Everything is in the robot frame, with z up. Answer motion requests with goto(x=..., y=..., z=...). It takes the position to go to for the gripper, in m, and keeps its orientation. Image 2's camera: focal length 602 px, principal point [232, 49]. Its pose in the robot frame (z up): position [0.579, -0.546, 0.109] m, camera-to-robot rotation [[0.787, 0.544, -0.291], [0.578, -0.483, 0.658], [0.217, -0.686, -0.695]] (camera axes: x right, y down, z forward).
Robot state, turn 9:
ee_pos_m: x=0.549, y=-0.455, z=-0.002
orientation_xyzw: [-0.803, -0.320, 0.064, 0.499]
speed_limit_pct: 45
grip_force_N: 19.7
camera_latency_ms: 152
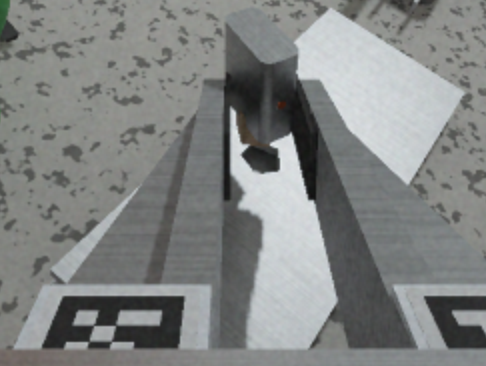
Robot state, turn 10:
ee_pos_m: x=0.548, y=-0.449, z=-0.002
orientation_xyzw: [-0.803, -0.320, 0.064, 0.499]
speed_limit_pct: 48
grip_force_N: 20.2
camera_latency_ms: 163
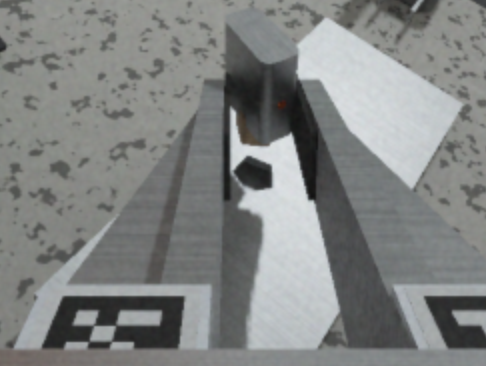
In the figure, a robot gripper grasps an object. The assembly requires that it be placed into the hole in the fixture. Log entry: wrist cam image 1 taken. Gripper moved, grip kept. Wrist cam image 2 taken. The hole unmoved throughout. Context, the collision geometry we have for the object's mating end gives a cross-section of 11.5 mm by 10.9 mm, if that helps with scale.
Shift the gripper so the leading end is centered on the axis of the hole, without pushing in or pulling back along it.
goto(x=0.552, y=-0.450, z=-0.002)

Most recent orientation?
[-0.803, -0.320, 0.064, 0.499]

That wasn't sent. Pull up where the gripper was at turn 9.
x=0.549, y=-0.455, z=-0.002

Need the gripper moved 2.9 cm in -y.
goto(x=0.548, y=-0.478, z=-0.002)
